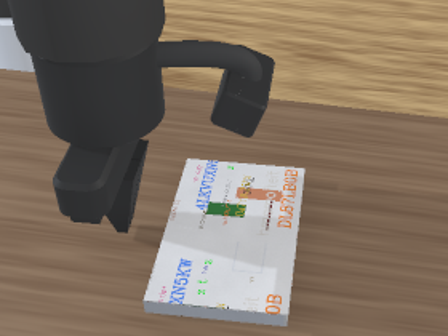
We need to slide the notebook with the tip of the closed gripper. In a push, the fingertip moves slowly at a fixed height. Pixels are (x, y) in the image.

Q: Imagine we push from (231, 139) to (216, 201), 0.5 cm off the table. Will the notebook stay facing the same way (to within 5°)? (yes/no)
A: no
